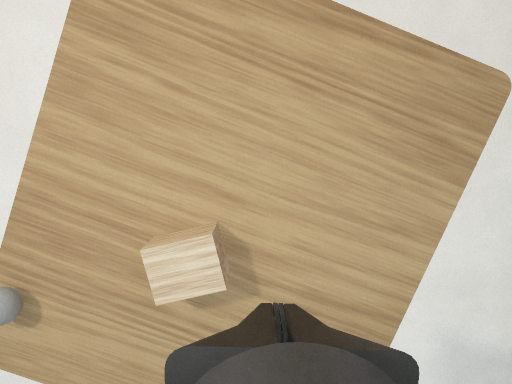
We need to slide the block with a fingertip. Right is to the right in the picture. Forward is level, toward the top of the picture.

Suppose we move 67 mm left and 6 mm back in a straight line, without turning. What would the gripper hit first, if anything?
Nothing
